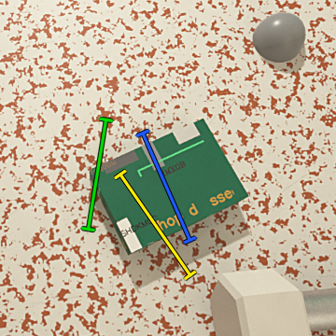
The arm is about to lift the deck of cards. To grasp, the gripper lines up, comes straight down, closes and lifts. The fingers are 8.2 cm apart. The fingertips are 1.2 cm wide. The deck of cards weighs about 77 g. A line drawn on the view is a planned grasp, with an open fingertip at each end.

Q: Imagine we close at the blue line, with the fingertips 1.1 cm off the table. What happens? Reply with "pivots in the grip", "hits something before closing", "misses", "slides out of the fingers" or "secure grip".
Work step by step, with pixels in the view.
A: Open fingertips: (142, 133) and (189, 240)
Way in: clear.
The fingers overlap it by 0.6 cm from their tips.
Width at the pads: 6.2 cm
Once gripped, the pads press on it about 5° from head-on.
Weight: about 77 g
Center of mass: (165, 186), 0.1 cm horizontally from the middle of where it's gripped
The pads can hold that.
Answer: secure grip
